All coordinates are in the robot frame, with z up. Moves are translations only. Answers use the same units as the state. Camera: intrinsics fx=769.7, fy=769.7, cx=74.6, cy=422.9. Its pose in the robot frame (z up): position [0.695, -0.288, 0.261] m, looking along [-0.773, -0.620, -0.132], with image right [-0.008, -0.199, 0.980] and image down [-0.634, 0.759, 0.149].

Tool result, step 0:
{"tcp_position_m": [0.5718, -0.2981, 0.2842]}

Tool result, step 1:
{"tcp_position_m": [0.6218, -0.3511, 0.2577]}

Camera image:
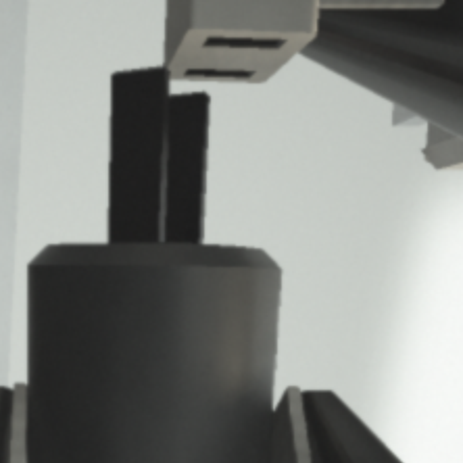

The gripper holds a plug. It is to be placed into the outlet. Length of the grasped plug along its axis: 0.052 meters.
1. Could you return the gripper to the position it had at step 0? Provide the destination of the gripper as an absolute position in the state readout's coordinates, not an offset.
[0.5718, -0.2981, 0.2842]

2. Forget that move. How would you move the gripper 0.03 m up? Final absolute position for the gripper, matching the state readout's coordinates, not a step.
[0.6218, -0.3511, 0.2877]
